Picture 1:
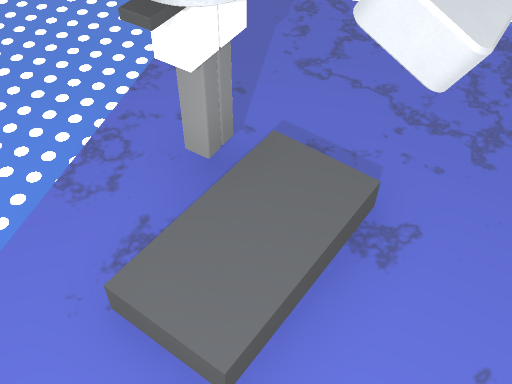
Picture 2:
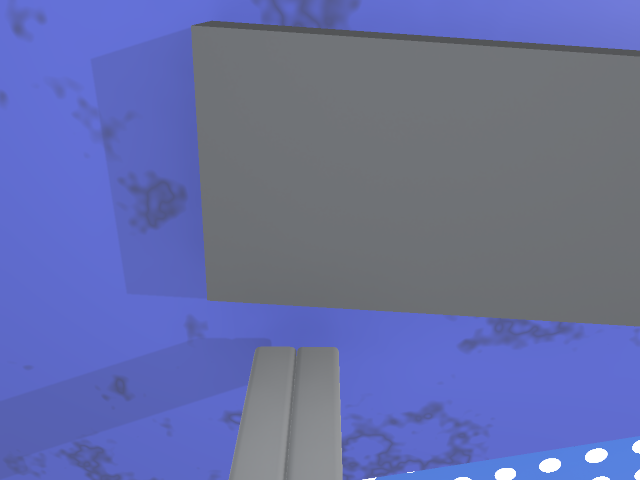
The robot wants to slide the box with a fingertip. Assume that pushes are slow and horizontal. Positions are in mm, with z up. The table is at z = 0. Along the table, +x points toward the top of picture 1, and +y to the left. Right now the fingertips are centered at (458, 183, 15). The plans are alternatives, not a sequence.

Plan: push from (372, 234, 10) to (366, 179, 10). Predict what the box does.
It slides, and turns counterclockwise by about 25° (seen from above).

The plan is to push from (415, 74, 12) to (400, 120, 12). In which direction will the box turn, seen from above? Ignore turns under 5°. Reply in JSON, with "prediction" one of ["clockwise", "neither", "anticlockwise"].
{"prediction": "anticlockwise"}

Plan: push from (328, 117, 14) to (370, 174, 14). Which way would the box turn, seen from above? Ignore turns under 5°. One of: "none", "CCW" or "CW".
CW

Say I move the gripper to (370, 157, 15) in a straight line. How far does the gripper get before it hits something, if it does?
About 24 mm

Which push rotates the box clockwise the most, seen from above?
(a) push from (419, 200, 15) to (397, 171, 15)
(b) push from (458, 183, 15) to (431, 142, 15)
(b)

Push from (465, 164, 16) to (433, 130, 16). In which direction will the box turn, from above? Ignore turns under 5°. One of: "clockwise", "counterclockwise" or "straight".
clockwise

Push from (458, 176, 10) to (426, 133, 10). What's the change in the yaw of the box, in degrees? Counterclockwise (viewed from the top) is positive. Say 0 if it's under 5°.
-26

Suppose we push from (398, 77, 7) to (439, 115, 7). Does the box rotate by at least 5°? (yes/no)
yes

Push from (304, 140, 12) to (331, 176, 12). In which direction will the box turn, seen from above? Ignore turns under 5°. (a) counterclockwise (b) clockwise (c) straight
b
